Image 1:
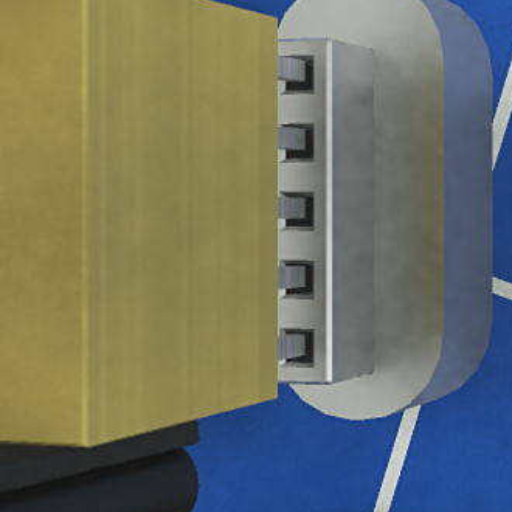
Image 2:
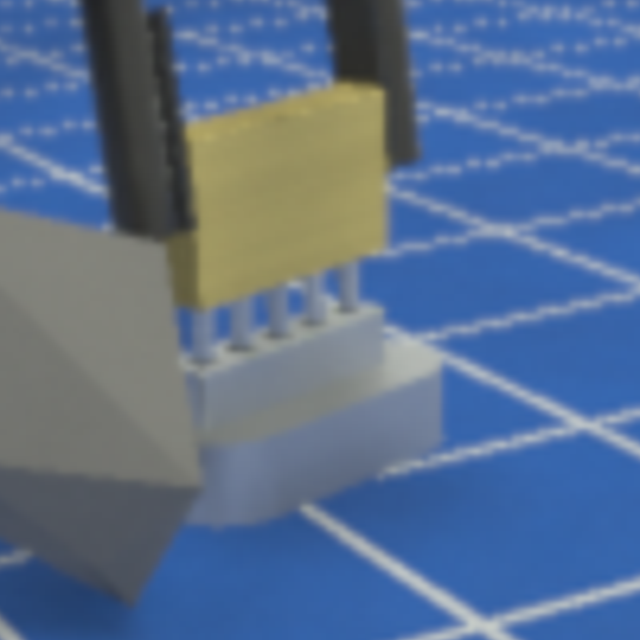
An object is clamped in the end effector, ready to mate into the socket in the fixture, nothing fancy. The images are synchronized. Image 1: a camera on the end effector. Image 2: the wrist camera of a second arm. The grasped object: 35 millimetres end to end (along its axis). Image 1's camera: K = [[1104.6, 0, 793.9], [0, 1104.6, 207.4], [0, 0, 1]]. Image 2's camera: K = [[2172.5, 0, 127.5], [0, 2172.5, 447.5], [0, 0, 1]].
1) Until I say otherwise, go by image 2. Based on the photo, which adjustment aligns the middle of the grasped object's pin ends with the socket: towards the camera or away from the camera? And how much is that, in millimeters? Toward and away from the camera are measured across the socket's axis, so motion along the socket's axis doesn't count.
0 mm
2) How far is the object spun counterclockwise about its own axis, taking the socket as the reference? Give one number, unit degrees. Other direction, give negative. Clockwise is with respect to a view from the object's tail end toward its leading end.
0
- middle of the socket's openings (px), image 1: [296, 211]
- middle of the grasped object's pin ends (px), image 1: [295, 207]
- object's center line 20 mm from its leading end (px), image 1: [167, 207]
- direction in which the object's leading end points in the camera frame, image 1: [0.19, 0.00, 0.98]
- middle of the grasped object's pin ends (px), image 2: [279, 332]
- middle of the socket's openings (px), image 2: [277, 334]
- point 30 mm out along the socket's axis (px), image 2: [269, 142]
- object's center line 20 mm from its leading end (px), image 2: [273, 206]
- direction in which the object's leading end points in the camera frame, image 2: [0.07, 0.94, 0.35]
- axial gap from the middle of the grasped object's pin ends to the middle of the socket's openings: 0 mm
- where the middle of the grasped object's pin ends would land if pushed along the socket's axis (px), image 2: [279, 333]
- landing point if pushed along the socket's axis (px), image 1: [296, 207]
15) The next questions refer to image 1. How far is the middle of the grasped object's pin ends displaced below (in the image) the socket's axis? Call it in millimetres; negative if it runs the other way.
0
